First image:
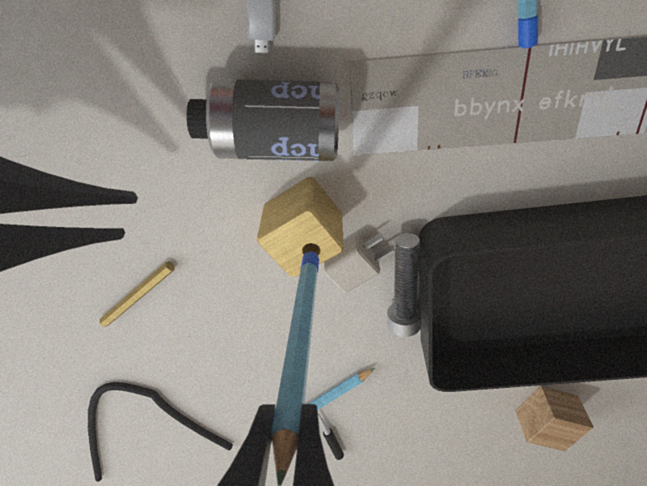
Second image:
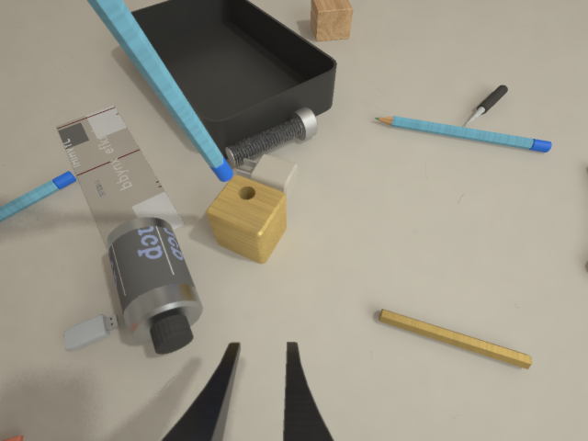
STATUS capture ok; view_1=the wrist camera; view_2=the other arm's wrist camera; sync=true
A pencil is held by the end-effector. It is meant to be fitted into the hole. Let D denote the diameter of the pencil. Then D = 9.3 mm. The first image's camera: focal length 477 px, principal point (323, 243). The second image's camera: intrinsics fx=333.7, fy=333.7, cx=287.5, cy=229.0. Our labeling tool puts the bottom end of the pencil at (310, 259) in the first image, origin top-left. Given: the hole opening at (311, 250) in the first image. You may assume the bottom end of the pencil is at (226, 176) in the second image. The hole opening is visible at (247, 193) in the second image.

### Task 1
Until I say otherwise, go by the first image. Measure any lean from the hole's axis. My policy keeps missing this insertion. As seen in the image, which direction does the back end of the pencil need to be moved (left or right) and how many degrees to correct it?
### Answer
Right, 2 degrees
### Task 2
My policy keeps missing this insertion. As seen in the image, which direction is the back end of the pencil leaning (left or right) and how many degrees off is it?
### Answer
Left, 2 degrees
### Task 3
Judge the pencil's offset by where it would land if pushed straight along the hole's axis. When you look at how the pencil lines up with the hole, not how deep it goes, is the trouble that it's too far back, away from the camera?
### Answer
No
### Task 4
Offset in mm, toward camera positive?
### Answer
10.2 mm
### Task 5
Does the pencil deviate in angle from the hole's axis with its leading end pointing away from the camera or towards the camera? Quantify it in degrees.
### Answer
14° away
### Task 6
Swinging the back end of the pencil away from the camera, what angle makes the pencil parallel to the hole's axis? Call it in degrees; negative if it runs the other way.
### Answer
14
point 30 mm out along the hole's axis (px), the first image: (309, 284)
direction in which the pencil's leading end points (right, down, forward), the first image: [0.03, -0.37, 0.93]
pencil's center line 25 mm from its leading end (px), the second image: (207, 149)
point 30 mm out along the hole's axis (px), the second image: (240, 159)
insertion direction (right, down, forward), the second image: [0.01, 0.55, 0.84]
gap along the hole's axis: 21.1 mm
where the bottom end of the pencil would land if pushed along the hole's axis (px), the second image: (231, 198)
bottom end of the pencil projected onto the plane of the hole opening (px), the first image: (311, 236)
